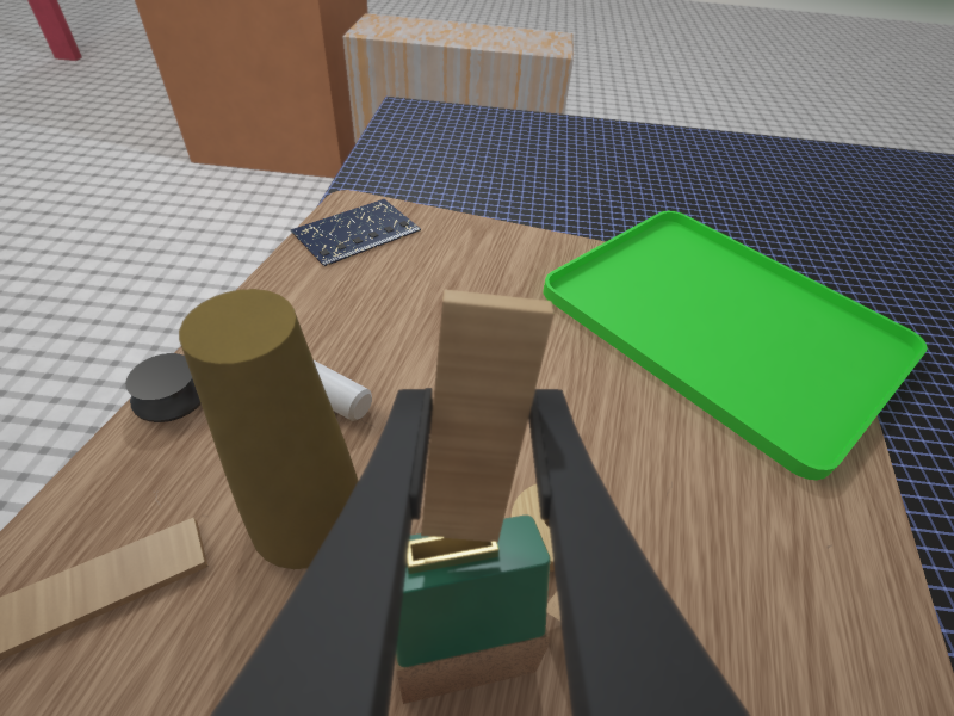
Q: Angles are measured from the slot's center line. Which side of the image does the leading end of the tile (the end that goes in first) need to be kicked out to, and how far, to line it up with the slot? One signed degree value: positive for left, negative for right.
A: -7°
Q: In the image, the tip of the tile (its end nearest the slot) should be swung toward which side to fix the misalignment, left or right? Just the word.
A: right
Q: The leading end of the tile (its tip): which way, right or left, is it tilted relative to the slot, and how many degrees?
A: Left, 7°
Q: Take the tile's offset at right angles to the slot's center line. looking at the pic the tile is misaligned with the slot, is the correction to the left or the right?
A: to the left
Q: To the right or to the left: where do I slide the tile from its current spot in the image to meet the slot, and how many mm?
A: To the left, 3 mm
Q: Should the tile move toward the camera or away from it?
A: away
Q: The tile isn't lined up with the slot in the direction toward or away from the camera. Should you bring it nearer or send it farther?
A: Farther
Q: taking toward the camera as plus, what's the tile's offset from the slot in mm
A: +2 mm
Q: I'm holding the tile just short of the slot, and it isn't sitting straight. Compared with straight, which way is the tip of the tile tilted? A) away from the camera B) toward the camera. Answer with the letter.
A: A
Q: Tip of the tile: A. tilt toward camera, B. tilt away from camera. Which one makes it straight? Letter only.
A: A
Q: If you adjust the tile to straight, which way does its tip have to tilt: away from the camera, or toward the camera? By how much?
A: Toward the camera, 10 degrees
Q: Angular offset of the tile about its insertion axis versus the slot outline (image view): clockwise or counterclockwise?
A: clockwise
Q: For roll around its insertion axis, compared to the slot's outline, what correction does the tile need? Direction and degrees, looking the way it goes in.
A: Counterclockwise 13°
